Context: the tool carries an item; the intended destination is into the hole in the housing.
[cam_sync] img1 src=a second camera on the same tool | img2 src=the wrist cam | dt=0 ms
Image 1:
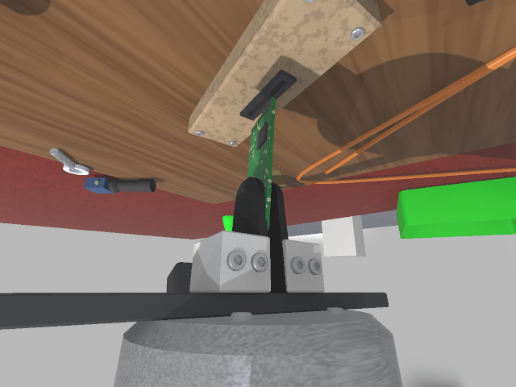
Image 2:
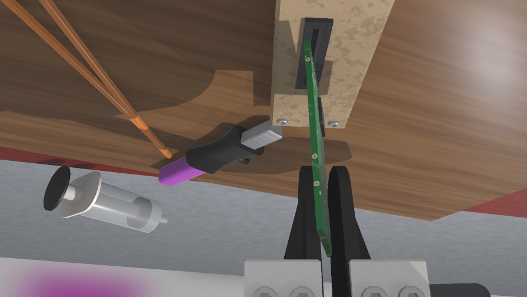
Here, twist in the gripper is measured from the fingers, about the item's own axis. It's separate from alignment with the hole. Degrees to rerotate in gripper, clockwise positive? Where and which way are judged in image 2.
+14°
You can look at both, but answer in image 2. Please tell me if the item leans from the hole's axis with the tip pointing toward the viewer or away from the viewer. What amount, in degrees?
1° away
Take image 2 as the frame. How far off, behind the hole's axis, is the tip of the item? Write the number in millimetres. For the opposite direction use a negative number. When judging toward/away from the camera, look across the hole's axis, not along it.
-3
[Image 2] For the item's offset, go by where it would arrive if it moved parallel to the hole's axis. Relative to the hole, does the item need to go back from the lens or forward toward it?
Back from the lens, 3 mm.
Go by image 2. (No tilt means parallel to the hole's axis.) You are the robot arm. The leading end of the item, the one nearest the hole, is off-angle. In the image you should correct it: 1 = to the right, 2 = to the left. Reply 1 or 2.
1
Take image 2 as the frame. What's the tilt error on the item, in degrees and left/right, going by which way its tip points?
3° left
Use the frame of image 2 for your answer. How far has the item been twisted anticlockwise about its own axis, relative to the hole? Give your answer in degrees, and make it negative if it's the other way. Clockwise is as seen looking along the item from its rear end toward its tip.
14
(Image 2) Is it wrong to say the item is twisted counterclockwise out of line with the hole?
No
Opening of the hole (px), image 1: (265, 100)
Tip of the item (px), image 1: (262, 115)
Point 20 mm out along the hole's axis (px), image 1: (265, 138)
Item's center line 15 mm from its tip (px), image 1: (260, 144)
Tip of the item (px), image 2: (312, 69)
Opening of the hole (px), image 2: (312, 59)
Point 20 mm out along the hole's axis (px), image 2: (312, 112)
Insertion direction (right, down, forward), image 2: [0.04, -0.90, 0.44]
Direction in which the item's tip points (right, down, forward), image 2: [0.00, -0.88, 0.47]
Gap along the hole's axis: 6 mm
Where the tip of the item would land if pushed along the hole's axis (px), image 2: (312, 53)
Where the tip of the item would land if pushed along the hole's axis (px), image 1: (262, 104)
